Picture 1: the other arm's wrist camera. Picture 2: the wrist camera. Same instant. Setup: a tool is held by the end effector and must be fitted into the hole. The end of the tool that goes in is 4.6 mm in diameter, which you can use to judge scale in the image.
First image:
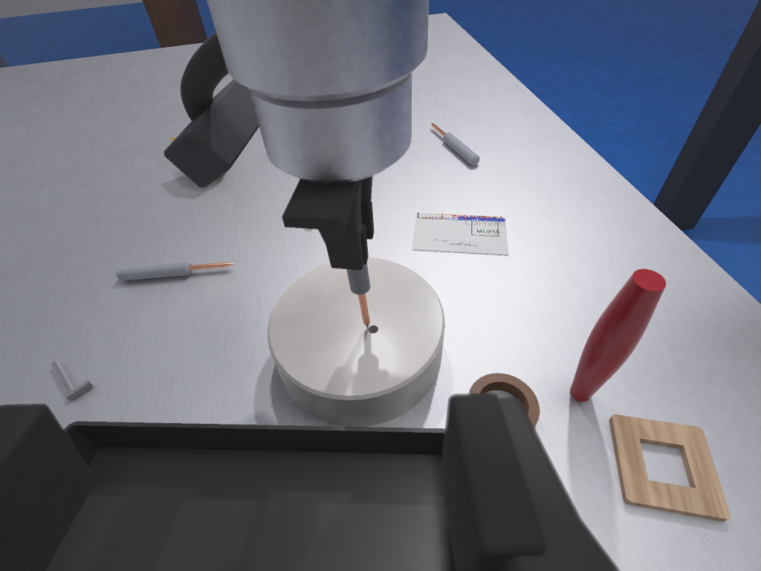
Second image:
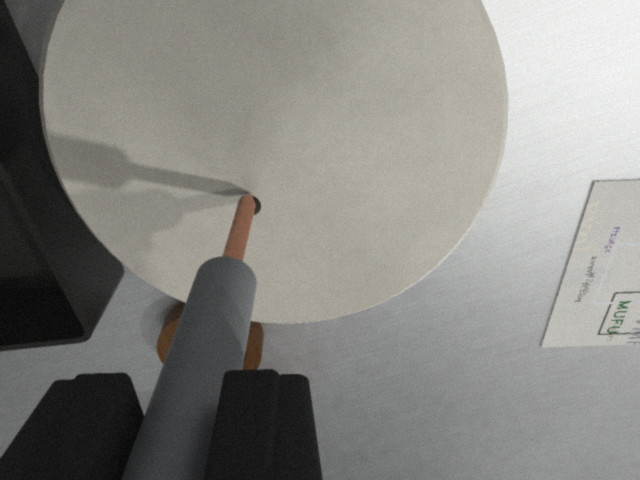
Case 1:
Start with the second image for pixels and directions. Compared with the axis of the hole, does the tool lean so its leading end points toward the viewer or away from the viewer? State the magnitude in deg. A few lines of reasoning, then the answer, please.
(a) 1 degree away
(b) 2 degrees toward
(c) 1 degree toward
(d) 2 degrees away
Leading end at [249, 193]
50 mm back along its center line: [218, 310]
If it were straight, that would be at [221, 318]
The difference has a component of 6.8 px toward the viewer
At about 3.95 px/mm, that's 6.8 / 3.95 = 1.7 mm
Its back end leans asin(1.7 / 50) = 2° that way, so its leading end points away from the viewer
Answer: d

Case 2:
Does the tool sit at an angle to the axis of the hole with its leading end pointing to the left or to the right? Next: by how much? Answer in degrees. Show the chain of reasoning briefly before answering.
Leading end at [249, 193]
50 mm back along its center line: [218, 310]
If it were straight, that would be at [221, 318]
The difference has a component of 4.1 px to the left
At about 5.43 px/mm, that's 4.1 / 5.43 = 0.8 mm
Its back end leans asin(0.8 / 50) = 1° that way, so its leading end points to the right
Answer: right, 1 degree

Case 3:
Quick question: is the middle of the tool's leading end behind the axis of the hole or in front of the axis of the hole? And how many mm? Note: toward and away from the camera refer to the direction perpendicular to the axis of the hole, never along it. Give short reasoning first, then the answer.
The second image: leading end at [249, 193], hole at [249, 205]
The first image: leading end at [367, 327], hole at [373, 329]
Let g be the gap along the axis, d the offset away from the second image's camera, and s the offset to the right in the second image
s ≈ -0.5 mm
In the second image it looks -3.3 mm out along the axis: 0.5 g + 0.86 d = -3.3
In the first image it looks 1.3 mm out along the axis: 0.6 g - 0.41 d + 0.69 s = 1.3
Solving: g = 0.1 mm, d = -3.9 mm
Answer: in front, 3.9 mm
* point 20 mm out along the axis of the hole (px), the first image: [371, 310]
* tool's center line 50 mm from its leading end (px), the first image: [358, 276]
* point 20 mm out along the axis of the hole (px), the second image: [240, 245]
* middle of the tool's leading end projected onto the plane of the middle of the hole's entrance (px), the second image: [249, 193]
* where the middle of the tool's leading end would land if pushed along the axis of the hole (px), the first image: [367, 328]
